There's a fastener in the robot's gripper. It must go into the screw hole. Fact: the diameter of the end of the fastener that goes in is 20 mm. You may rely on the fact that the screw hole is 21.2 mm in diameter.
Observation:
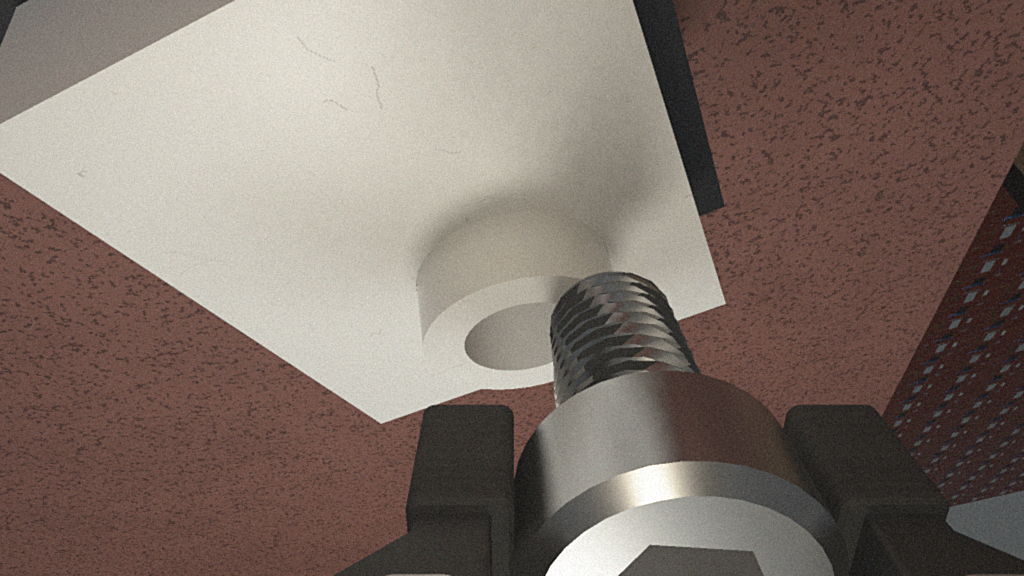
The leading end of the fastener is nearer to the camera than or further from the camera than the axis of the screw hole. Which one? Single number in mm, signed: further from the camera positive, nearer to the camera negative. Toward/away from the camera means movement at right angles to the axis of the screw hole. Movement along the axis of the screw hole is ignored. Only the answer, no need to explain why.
-6
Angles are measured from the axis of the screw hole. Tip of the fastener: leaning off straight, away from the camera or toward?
Away
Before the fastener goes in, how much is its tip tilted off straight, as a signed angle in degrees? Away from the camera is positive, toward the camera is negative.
+30°
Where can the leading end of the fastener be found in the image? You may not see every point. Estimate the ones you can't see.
(610, 324)
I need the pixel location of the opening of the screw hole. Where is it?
(525, 338)
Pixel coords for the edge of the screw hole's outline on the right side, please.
(586, 324)
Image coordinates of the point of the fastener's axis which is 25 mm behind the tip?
(634, 417)
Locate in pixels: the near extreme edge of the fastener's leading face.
(601, 274)
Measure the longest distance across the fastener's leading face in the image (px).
114 px
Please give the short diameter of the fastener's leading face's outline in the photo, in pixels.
99 px
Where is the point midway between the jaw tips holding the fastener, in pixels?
(644, 456)
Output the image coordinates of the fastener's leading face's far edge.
(618, 372)
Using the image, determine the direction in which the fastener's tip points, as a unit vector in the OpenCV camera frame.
[0.00, -0.43, 0.90]
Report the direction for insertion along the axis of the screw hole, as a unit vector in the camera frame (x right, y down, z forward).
[-0.16, -0.80, 0.58]
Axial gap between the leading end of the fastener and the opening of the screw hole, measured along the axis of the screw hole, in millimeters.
5 mm
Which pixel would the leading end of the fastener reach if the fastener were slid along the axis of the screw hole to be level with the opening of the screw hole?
(603, 301)
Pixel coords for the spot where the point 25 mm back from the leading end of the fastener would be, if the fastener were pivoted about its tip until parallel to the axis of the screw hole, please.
(653, 473)
